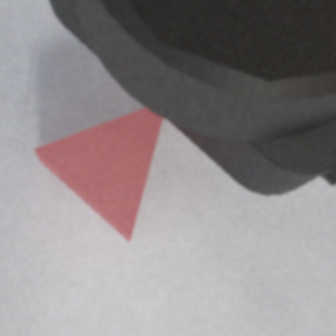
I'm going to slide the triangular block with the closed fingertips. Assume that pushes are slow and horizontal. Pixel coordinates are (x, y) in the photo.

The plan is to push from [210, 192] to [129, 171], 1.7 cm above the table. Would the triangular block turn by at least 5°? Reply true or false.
false
